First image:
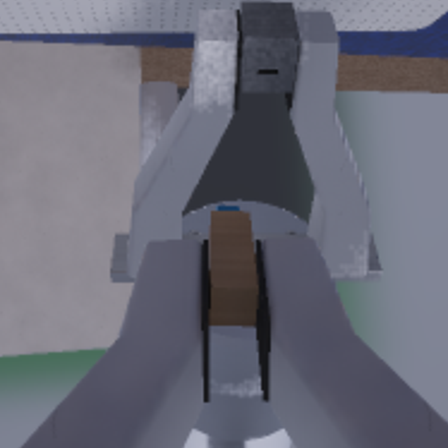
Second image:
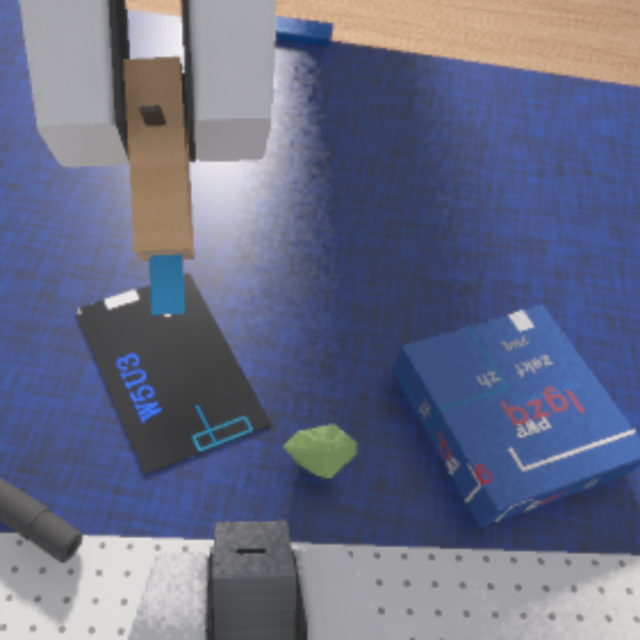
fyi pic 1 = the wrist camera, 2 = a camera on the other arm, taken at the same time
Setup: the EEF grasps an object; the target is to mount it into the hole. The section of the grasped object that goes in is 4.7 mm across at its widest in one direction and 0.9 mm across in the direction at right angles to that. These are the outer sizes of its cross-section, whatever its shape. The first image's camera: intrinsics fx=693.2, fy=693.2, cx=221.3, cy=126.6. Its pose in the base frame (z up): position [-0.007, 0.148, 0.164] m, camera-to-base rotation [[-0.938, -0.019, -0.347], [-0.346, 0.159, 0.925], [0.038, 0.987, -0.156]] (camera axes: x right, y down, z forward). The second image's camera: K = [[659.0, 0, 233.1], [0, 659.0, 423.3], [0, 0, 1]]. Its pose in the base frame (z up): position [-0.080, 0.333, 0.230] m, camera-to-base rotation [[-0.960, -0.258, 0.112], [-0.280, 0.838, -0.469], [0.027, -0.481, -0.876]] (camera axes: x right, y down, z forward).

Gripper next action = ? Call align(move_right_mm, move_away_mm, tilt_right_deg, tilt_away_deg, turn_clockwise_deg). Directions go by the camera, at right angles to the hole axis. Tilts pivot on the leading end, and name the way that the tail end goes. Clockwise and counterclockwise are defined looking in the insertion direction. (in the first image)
align(11.4, -1.9, -1, 20, -1)

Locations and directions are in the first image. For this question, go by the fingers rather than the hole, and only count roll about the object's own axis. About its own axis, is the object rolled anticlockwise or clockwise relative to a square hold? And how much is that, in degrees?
Hard to tell from this view: probably between 11 degrees clockwise and 23 degrees anticlockwise. A closer look or another angle would help.
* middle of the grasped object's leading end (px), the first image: [228, 207]
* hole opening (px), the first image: [267, 72]
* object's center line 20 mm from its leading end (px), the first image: [231, 262]
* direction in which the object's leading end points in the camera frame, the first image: [-0.02, -0.38, 0.93]
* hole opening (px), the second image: [251, 551]
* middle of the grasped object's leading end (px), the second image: [168, 314]
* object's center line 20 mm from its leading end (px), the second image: [160, 166]
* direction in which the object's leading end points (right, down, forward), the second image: [0.05, 1.00, 0.05]
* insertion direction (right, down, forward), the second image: [0.02, 0.93, 0.38]
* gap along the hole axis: 40.8 mm
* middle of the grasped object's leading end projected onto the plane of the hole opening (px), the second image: [183, 564]
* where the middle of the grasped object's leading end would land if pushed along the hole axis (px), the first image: [222, 82]
